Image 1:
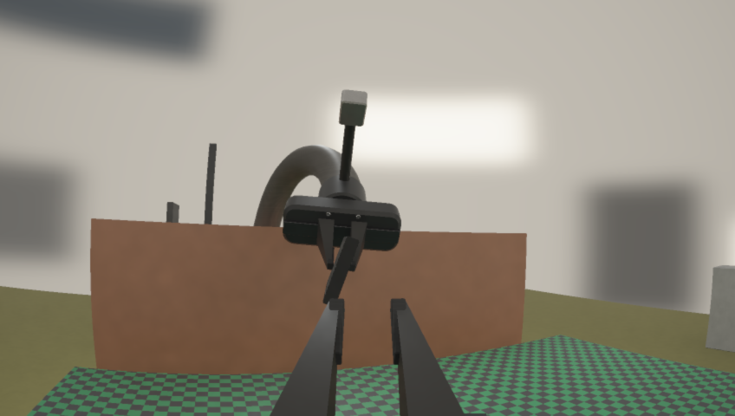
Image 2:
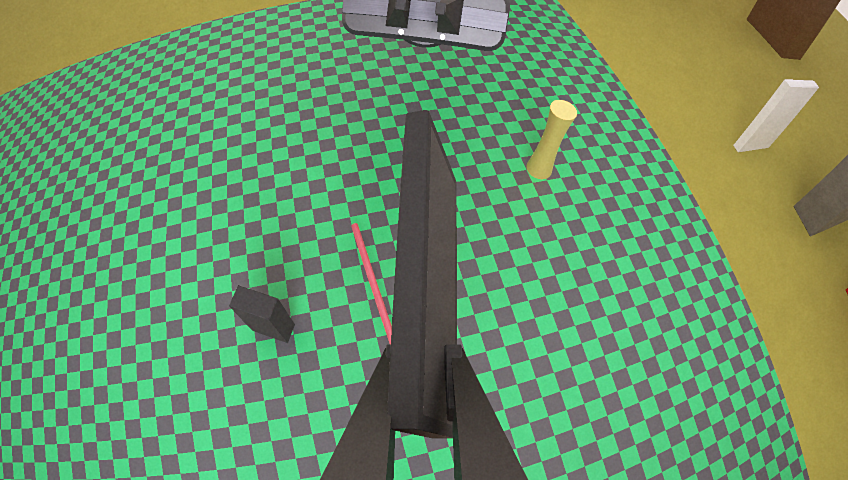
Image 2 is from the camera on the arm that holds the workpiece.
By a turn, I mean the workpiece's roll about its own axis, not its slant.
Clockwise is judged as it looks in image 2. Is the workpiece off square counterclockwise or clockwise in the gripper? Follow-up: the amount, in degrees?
16° counterclockwise

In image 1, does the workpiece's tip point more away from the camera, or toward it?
Toward

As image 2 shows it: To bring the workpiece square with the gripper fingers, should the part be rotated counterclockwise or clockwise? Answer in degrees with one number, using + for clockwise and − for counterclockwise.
16

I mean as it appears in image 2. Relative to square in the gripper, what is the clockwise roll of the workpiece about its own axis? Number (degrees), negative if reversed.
-16

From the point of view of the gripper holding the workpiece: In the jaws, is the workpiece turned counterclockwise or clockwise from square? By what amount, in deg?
16° counterclockwise
